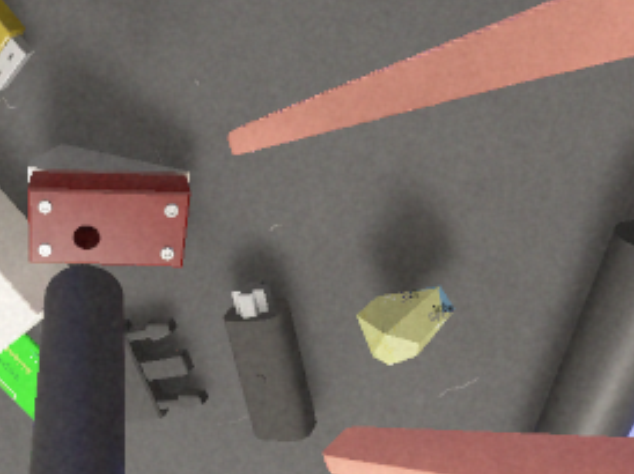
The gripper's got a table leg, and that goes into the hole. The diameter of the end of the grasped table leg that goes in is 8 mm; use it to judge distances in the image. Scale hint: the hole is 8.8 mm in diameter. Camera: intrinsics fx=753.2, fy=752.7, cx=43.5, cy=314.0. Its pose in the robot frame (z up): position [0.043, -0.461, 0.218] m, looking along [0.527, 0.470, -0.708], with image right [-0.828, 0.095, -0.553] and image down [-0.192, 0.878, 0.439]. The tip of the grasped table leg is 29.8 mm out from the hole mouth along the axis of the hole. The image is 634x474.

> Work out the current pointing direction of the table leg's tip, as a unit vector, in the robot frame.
[0.49, -0.06, -0.87]
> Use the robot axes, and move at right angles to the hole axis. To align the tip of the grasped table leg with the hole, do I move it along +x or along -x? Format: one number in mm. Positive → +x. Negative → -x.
0.3
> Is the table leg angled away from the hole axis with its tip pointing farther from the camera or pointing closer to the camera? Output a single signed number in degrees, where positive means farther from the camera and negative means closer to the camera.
0
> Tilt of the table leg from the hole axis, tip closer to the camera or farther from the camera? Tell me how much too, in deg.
0°
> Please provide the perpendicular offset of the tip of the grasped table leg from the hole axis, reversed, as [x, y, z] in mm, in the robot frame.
[0.3, 2.6, 0.0]
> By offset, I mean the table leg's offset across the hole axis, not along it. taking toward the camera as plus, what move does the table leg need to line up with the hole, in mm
-2.6 mm
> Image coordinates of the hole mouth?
(86, 237)
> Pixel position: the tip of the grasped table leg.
(85, 275)
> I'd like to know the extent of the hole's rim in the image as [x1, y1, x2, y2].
[73, 225, 100, 249]
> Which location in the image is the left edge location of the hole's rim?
(72, 237)
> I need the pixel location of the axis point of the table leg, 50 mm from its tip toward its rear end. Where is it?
(80, 380)
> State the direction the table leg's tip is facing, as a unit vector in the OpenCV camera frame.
[0.07, -0.53, 0.85]
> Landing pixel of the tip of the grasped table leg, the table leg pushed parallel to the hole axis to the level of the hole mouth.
(86, 230)
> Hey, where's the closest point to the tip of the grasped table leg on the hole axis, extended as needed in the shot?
(84, 283)
